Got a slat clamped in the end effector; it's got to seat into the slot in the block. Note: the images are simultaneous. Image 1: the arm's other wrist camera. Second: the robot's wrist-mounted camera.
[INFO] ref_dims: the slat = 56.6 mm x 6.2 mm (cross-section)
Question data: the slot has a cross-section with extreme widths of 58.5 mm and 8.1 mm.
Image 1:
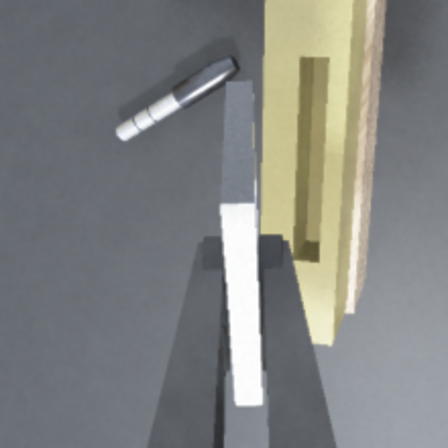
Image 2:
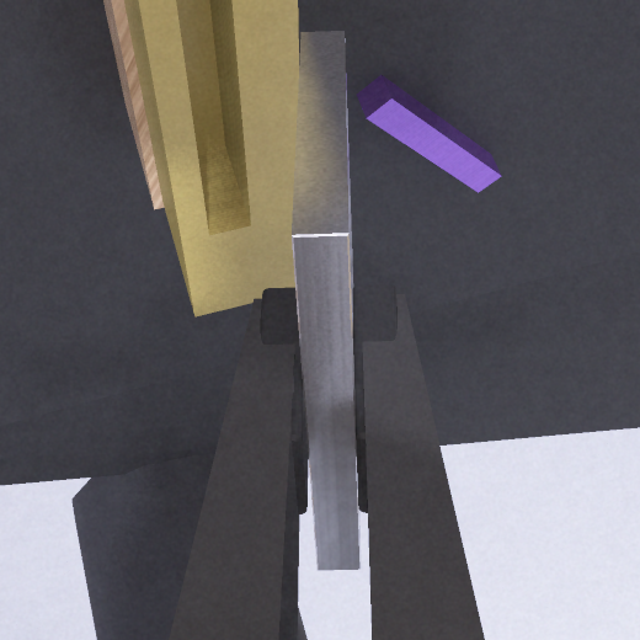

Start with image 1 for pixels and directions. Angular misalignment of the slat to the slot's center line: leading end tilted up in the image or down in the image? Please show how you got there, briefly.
Leading end at (244, 182)
50 mm back along its center line: (244, 316)
If it were straight, that would be at (170, 238)
The difference has a component of 78.9 px down in the image
At about 4.66 px/mm, that's 78.9 / 4.66 = 16.9 mm
Its tail end leans asin(16.9 / 50) = 20° that way, so its leading end points up in the image
=> up
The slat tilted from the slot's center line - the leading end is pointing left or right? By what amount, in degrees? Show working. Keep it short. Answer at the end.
Leading end at (244, 182)
50 mm back along its center line: (244, 316)
If it were straight, that would be at (170, 238)
The difference has a component of 64.0 px right
At about 4.75 px/mm, that's 64.0 / 4.75 = 13.5 mm
Its tail end leans asin(13.5 / 50) = 16° that way, so its leading end points left
=> left, 16°
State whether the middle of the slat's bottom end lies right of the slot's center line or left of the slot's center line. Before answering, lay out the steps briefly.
Leading end at (244, 182), slot at (310, 164)
Gap along the axis ≈ 20.9 mm
Pushed straight in, it lands at (265, 166)
Its miss has a component of 44.9 px left
Scale that way ≈ 3.41 px/mm
Offset = 44.9 / 3.41 = 13.2 mm
=> left
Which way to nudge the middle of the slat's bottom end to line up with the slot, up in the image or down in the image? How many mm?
up, 1.4 mm
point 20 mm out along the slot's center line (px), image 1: (294, 179)
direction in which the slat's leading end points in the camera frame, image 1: [0.00, -0.64, 0.77]
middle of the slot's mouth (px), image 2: (218, 126)
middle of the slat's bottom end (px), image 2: (330, 199)
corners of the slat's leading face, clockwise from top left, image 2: (300, 31), (344, 29), (355, 337), (319, 338)
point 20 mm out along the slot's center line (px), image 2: (248, 220)
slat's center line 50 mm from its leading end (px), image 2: (330, 422)
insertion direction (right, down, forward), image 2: [-0.29, -0.83, 0.49]
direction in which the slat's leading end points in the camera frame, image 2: [0.00, -0.64, 0.77]
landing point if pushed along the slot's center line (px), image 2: (294, 103)
